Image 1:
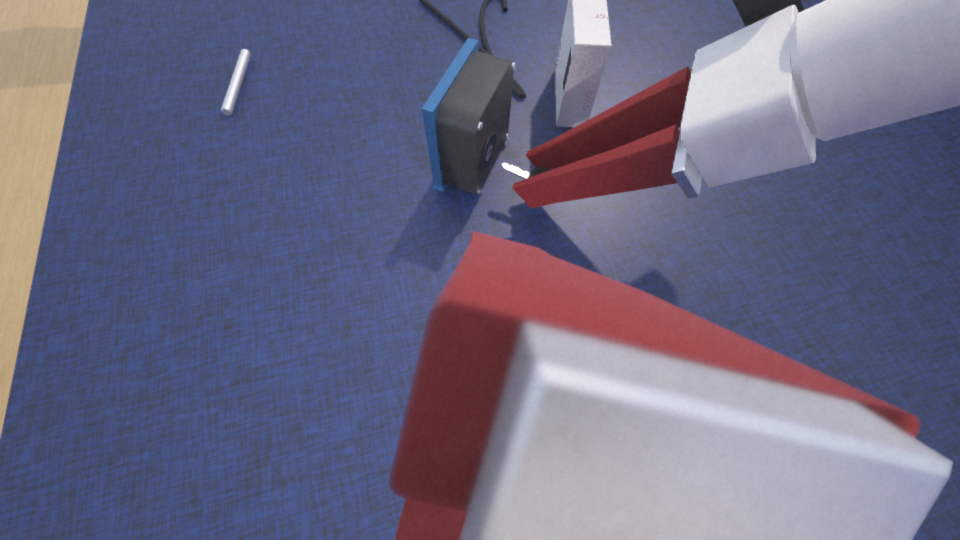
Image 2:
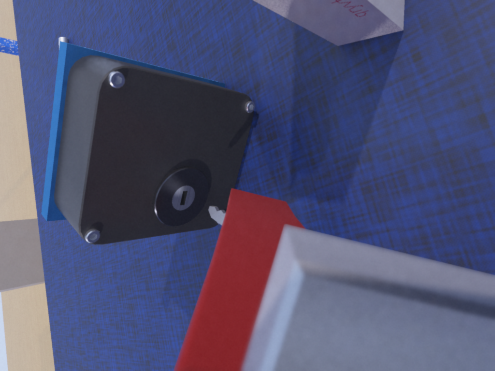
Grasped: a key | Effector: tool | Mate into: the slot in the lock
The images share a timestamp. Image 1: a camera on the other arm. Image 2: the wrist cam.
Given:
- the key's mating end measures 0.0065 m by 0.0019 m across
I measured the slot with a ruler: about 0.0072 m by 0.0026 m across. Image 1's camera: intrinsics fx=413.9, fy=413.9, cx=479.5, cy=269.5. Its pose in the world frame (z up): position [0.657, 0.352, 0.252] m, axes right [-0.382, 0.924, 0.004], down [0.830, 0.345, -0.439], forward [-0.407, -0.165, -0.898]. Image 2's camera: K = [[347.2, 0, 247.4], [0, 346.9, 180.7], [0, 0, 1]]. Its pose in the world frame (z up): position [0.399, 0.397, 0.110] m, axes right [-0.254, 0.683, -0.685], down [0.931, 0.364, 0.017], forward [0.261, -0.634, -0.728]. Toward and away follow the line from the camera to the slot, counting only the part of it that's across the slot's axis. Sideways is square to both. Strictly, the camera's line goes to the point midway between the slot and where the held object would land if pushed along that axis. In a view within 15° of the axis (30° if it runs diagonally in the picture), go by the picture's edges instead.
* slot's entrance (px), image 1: [489, 152]
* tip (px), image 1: [502, 164]
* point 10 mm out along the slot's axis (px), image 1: [501, 156]
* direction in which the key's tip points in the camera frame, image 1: [-0.89, -0.44, 0.13]
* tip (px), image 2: [210, 207]
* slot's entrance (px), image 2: [183, 198]
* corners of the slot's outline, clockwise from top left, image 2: [183, 191], [187, 190], [184, 204], [179, 205]
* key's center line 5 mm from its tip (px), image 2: [217, 213]
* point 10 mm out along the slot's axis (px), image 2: [196, 206]
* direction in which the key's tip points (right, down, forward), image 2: [-0.71, -0.43, 0.56]
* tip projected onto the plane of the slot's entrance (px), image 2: [196, 198]
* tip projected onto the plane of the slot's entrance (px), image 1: [488, 160]
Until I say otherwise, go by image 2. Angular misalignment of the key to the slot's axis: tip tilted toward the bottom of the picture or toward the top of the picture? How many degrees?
up, 2 degrees
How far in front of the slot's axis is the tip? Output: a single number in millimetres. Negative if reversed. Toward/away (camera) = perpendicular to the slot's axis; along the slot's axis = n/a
-7
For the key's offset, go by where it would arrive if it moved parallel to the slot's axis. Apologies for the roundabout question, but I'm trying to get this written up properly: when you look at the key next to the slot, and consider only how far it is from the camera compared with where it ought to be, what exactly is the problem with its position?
It's too far from the camera
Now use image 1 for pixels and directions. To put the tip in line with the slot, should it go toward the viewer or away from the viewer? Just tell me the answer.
toward
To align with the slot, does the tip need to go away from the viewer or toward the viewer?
toward
